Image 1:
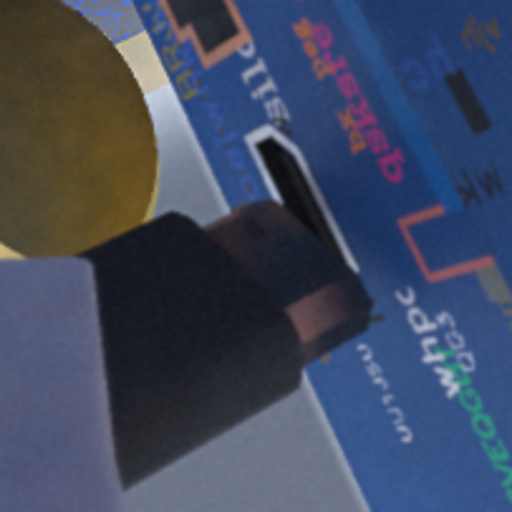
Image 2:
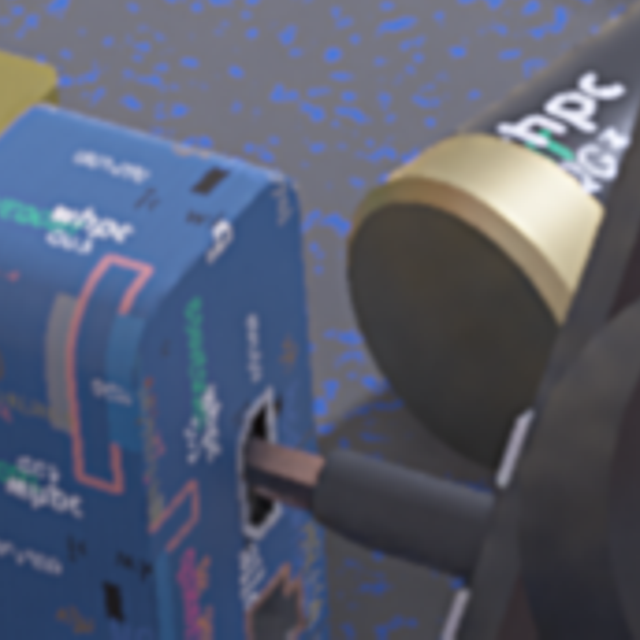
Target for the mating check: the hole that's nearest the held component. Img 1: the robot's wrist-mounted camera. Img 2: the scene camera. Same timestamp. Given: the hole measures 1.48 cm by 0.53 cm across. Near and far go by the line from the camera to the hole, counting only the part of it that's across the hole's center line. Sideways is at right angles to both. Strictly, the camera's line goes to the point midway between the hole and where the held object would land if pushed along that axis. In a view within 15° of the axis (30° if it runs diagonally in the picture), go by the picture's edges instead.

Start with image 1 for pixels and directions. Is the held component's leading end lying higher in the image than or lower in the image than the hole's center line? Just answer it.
Lower
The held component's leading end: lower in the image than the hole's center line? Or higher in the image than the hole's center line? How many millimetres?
2.8 mm lower
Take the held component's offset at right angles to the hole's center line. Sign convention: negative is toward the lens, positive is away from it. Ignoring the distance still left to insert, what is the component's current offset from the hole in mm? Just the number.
-2.2
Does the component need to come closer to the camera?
No.
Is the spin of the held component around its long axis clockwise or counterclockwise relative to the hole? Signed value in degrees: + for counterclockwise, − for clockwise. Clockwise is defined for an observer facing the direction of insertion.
40
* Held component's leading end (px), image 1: x=313, y=252
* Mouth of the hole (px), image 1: x=306, y=216
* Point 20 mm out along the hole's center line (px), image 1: x=125, y=307
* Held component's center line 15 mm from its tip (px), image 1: x=175, y=324
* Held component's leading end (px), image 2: x=267, y=471
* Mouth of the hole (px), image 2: x=257, y=471
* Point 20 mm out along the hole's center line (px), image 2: x=431, y=526
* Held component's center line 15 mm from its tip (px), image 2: x=397, y=513
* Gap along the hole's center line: 2.6 mm
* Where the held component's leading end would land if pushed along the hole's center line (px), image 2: x=244, y=464
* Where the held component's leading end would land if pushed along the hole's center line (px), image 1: x=336, y=241
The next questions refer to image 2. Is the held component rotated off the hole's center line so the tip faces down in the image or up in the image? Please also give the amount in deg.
0°
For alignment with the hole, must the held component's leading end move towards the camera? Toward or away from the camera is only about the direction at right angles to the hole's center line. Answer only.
No
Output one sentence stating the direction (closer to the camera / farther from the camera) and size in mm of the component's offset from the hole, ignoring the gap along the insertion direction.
The component is 3.6 mm closer to the camera.
